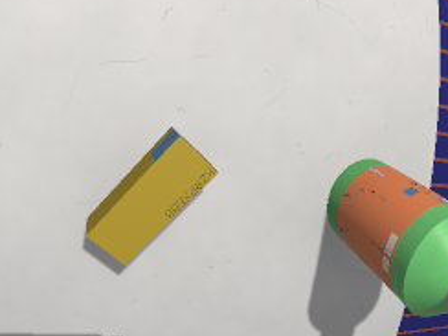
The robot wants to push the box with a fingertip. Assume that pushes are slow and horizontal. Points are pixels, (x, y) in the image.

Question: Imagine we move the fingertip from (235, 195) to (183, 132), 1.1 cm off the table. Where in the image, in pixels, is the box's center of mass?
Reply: (148, 196)

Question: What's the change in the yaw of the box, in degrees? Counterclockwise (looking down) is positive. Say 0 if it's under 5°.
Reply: 34
